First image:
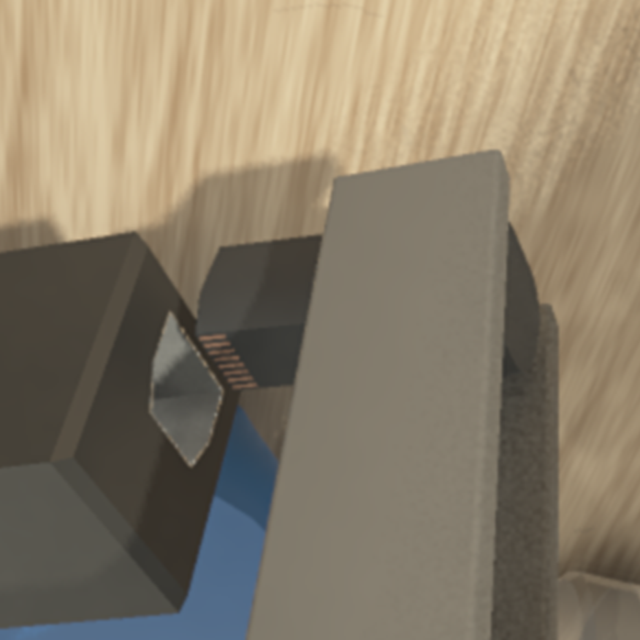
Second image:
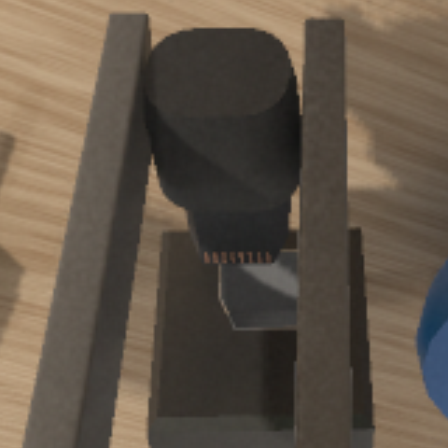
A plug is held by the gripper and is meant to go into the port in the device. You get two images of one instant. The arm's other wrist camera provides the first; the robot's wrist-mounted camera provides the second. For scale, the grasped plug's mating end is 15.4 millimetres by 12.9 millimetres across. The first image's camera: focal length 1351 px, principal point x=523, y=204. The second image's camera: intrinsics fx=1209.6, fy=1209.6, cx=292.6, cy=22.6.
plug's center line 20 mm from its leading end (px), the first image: x=370, y=309
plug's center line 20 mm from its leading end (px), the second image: x=229, y=154
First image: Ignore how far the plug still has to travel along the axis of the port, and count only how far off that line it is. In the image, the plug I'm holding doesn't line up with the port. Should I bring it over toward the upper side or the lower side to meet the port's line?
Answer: lower
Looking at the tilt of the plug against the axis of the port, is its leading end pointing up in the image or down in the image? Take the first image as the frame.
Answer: up
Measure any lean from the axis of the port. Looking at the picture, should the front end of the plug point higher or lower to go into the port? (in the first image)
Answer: lower
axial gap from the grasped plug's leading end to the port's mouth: 6.9 mm
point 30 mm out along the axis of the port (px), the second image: x=269, y=167
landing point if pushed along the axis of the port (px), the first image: x=180, y=331
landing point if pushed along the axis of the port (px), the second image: x=242, y=253
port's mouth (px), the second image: x=273, y=288
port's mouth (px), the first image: x=184, y=395
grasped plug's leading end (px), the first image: x=228, y=324
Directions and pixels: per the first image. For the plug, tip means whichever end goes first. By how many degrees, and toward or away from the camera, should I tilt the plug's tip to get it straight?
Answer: 4.7 degrees, toward the camera.
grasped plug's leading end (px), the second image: x=240, y=228
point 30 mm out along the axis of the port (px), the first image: x=404, y=367
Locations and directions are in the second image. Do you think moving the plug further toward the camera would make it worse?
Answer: No
